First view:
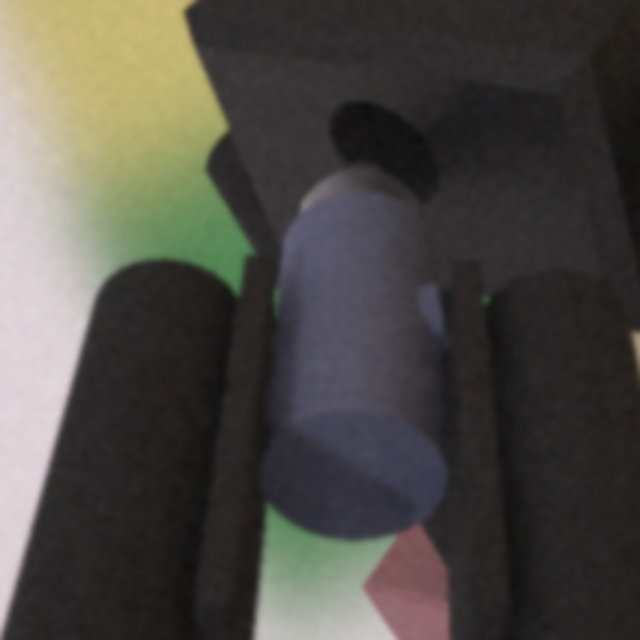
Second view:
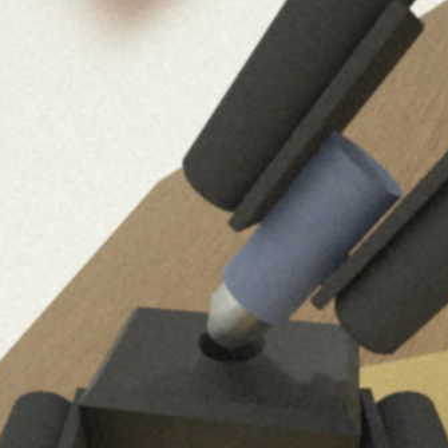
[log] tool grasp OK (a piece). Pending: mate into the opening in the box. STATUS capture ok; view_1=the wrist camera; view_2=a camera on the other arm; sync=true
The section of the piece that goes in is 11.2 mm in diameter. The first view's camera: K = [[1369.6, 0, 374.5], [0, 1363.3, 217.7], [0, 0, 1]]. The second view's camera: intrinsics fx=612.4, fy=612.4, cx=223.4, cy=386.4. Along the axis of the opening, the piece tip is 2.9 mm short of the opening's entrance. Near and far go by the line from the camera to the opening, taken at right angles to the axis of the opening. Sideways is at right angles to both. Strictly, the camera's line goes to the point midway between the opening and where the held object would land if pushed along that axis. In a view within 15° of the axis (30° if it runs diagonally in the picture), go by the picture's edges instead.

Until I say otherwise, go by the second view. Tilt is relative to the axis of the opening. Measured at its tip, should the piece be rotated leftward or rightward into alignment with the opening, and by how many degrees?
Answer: Rightward, 35°

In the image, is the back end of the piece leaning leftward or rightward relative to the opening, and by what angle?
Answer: Rightward, 35°

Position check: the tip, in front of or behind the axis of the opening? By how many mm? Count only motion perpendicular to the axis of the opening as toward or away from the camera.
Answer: in front, 2 mm

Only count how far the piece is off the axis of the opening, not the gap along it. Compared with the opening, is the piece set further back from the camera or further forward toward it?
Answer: Further forward

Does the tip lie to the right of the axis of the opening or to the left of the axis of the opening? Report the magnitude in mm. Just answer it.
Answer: left, 2 mm

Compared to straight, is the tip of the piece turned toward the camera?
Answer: No
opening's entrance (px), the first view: [383, 154]
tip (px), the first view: [362, 189]
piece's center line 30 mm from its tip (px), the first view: [355, 416]
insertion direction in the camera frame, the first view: [0.55, -0.63, 0.55]
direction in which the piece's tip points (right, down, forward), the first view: [0.01, -0.59, 0.81]
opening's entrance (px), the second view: [230, 343]
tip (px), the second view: [221, 335]
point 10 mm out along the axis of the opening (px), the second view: [231, 293]
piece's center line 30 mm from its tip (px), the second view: [337, 199]
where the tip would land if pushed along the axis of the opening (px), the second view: [221, 349]
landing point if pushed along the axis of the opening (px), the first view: [379, 170]
